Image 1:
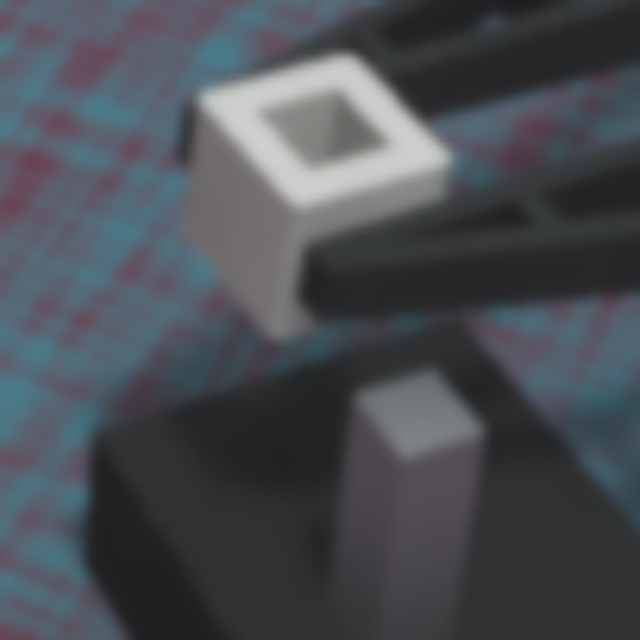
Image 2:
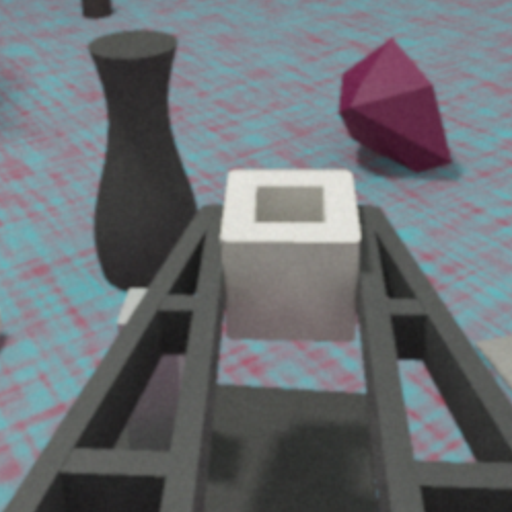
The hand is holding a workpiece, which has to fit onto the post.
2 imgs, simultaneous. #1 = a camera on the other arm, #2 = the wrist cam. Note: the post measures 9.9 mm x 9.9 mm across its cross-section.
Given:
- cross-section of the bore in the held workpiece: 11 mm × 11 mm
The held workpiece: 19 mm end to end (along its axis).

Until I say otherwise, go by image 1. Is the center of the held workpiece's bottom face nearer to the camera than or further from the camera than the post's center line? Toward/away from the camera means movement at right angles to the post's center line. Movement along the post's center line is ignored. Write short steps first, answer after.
Image 1: bottom at (300, 261), post at (418, 413)
Image 2: bottom at (290, 300), post at (152, 306)
Let g be the gap along the axis, d the offset away from image 1's camera, and s the offset to the right in image 1
s ≈ -14.5 mm
In image 1 it looks 13.9 mm out along the axis: 0.72 g + 0.7 d + 0.02 s = 13.9
In image 2 it looks -1.2 mm out along the axis: 0.8 g - 0.46 d - 0.38 s = -1.2
Solving: g = 2.1 mm, d = 18.2 mm
Final answer: Further
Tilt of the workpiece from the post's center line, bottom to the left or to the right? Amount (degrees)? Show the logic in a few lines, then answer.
Bottom at (300, 261)
10 mm back along its center line: (312, 192)
If it were straight, that would be at (308, 193)
The difference has a component of 4.0 px to the right
At about 9.26 px/mm, that's 4.0 / 9.26 = 0.4 mm
Its back end leans asin(0.4 / 10) = 2° that way, so its bottom points to the left
Final answer: 2° left
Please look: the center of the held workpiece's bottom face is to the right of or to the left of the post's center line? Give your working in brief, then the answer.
Bottom at (300, 261), post at (418, 413)
Gap along the axis ≈ 2.1 mm
Pushed straight on, it lands at (299, 275)
Its miss has a component of 135.8 px to the left
Scale that way ≈ 9.37 px/mm
Offset = 135.8 / 9.37 = 14.5 mm
Final answer: Left
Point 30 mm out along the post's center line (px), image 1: (450, 196)
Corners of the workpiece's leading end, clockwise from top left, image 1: (177, 228), (326, 185), (427, 295), (272, 344)
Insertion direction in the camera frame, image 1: [-0.01, 0.85, 0.53]
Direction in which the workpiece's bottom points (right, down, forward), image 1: [-0.05, 0.85, 0.52]
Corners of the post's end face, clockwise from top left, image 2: (130, 288), (185, 291), (176, 327), (116, 323)
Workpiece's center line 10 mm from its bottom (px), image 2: (290, 251)
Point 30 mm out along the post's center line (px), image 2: (139, 148)
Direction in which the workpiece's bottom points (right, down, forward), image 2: [0.05, 0.89, 0.46]
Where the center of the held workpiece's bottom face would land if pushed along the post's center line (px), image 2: (290, 310)
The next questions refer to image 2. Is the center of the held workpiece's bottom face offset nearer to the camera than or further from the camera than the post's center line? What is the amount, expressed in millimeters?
2.4 mm nearer
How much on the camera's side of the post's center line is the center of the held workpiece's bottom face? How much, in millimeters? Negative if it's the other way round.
2.4
